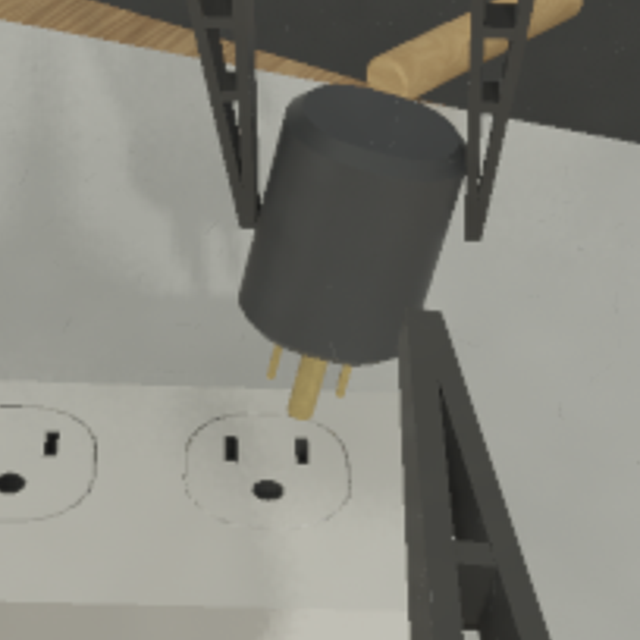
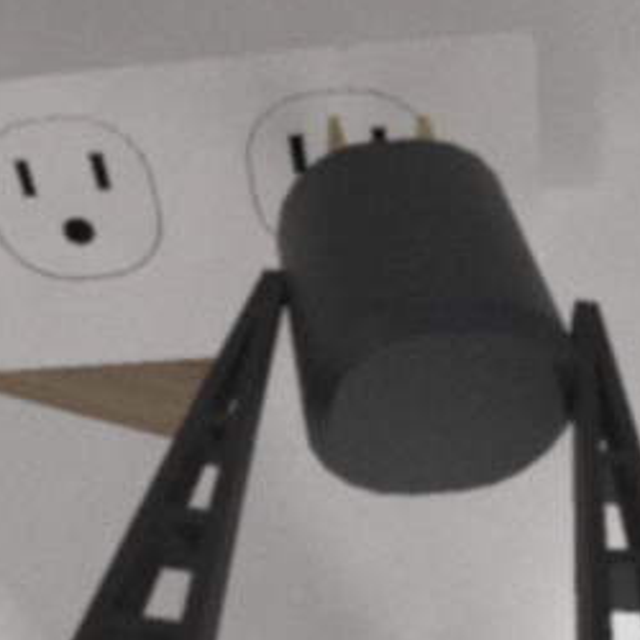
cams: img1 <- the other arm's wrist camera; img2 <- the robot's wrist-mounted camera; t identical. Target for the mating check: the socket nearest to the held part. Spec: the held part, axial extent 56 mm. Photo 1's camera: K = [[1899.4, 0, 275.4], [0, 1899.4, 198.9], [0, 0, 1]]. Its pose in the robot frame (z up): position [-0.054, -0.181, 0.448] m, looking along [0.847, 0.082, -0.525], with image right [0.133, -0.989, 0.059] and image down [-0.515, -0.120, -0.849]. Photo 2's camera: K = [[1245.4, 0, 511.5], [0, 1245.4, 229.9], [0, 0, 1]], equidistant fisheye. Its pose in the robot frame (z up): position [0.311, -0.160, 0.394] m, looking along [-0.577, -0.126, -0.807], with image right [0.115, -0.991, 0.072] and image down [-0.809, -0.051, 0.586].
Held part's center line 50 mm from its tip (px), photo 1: (372,151)
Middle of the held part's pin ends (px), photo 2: (374,165)
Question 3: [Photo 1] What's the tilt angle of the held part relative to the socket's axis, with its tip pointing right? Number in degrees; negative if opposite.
-9
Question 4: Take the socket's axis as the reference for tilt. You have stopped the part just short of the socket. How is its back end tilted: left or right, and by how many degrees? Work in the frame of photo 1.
Right, 9°
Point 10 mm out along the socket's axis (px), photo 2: (340,215)
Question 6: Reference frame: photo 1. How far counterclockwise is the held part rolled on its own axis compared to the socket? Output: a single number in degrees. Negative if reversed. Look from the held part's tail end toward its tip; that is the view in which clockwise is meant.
-9
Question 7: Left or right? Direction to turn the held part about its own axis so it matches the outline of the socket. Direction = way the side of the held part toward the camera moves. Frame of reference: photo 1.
Right
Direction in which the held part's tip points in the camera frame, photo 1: [-0.22, 0.85, 0.47]
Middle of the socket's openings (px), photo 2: (343,178)
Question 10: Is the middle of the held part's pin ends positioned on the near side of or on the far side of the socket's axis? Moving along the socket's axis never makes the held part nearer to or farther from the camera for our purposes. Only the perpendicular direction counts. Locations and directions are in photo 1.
Far side
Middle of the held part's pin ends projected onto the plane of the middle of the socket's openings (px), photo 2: (375,130)
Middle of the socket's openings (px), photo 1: (267,468)
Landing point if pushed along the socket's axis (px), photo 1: (299,439)
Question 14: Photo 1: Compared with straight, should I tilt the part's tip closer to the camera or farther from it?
Farther from the camera.
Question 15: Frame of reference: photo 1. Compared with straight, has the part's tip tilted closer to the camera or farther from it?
Closer to the camera.
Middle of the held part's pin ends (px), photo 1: (303,395)
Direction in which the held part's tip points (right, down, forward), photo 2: [-0.23, -0.53, 0.81]
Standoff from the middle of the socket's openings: 10.0 mm
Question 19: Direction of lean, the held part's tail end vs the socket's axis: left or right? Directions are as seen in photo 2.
Right
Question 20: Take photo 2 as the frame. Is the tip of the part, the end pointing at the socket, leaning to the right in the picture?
No
